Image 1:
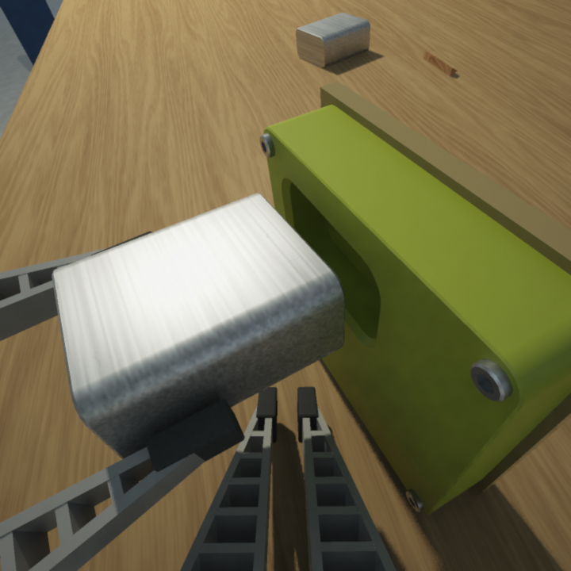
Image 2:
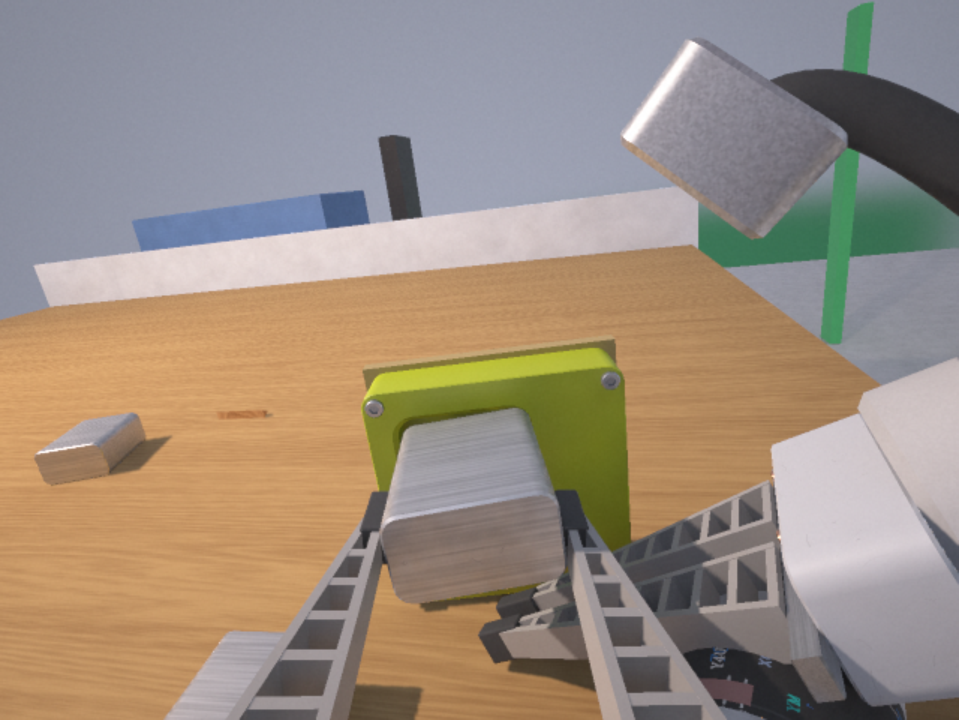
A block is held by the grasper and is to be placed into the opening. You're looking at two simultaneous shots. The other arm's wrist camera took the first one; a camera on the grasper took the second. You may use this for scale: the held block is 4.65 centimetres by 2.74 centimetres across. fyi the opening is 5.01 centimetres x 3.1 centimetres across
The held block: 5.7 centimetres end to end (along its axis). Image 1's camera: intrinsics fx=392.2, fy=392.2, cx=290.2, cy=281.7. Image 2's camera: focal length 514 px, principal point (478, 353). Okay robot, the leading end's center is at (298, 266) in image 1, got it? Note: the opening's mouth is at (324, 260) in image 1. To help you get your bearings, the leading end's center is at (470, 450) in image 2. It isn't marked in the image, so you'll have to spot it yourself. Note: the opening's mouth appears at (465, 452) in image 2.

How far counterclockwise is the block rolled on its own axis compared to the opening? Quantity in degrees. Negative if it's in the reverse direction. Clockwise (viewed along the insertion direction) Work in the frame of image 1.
3
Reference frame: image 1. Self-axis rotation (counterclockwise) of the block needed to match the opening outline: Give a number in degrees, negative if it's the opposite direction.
-3
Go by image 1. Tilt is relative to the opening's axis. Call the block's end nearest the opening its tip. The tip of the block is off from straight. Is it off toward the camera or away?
away
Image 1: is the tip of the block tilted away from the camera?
yes
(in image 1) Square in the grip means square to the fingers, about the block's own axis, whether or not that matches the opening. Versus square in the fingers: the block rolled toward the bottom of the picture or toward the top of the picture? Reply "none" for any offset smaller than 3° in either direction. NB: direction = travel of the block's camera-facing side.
up
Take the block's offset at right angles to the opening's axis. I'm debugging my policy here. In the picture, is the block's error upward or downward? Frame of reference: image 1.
Upward
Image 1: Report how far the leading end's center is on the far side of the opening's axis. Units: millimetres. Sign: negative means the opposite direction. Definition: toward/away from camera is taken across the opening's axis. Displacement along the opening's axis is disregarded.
-6.3
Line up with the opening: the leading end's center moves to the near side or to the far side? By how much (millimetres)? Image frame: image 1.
far side, 6.3 mm
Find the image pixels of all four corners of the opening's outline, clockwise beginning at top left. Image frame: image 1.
(281, 175), (377, 281), (370, 351), (291, 247)
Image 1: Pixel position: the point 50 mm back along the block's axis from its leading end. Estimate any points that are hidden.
(118, 347)
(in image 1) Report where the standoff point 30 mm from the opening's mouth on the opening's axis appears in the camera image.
(231, 302)
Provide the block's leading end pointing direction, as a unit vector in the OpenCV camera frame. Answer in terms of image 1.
[0.87, -0.40, 0.28]
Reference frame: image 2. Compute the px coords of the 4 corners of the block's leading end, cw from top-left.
(402, 428), (526, 407), (536, 471), (416, 492)
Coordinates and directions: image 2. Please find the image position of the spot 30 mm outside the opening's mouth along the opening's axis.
(463, 496)
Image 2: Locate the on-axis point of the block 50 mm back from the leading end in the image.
(474, 534)
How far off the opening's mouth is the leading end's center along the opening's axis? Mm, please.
9.8 mm
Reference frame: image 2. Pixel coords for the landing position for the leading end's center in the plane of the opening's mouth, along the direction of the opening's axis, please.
(470, 437)
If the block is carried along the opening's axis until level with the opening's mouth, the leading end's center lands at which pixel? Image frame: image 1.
(329, 252)
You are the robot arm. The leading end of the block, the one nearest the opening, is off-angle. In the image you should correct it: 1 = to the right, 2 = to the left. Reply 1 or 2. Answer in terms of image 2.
1
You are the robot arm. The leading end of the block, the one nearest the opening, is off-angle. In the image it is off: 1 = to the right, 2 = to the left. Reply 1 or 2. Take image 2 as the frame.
2
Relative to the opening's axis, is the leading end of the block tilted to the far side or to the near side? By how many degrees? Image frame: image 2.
far side, 2°
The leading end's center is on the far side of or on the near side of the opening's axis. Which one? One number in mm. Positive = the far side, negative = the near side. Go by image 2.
-6.2
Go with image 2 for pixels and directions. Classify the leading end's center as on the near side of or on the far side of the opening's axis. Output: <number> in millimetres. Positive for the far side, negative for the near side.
-6.2
